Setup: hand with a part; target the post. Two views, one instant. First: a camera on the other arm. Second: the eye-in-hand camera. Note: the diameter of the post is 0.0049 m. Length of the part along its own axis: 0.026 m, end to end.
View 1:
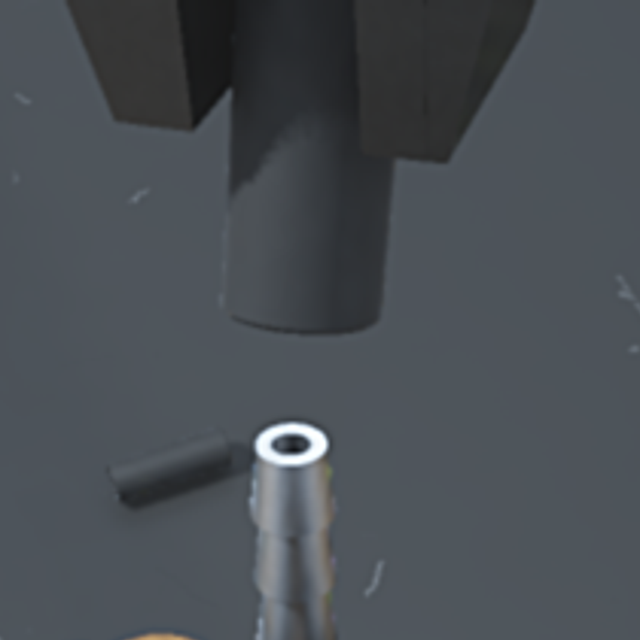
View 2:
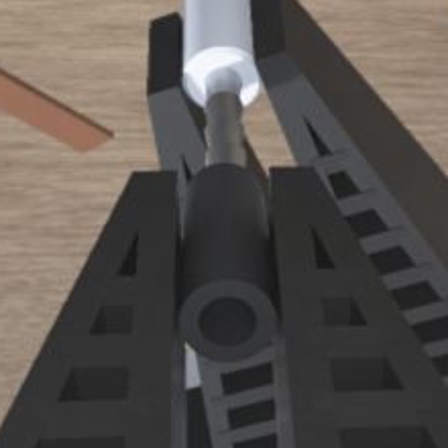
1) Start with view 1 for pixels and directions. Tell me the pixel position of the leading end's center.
[301, 315]

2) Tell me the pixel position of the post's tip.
[291, 444]

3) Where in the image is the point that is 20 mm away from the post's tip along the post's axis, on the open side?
[279, 101]

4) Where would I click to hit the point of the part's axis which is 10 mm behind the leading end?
[314, 127]

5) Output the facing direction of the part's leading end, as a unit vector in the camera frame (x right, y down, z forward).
[-0.07, 0.89, 0.45]

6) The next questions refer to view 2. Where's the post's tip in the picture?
[226, 182]

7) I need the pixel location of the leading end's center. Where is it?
[224, 197]

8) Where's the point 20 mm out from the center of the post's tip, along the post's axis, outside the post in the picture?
[231, 310]

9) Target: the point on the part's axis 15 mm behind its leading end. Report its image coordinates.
[226, 262]

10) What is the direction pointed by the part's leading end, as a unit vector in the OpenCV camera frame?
[-0.02, -0.44, 0.90]

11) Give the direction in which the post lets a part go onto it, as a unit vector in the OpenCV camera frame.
[-0.03, -0.68, 0.73]

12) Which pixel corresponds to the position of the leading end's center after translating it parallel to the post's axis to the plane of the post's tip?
[223, 161]

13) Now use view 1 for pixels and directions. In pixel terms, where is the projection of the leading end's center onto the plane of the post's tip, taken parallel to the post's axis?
[304, 411]

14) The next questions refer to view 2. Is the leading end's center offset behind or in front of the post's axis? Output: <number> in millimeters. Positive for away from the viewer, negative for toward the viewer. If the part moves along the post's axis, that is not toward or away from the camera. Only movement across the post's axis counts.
-3.4

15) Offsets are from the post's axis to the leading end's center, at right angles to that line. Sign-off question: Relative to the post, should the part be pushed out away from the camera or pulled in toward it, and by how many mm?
Out away from the camera, 3.4 mm

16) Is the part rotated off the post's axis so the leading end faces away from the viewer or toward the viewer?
away

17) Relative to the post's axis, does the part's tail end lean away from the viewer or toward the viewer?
toward

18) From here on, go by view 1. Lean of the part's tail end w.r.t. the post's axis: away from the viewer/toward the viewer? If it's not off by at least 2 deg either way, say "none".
away

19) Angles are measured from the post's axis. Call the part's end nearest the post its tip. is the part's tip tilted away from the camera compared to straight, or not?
no

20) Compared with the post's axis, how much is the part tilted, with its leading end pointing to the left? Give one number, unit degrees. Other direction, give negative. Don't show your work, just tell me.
+5

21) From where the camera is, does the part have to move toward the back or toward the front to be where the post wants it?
front

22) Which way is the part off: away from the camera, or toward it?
away
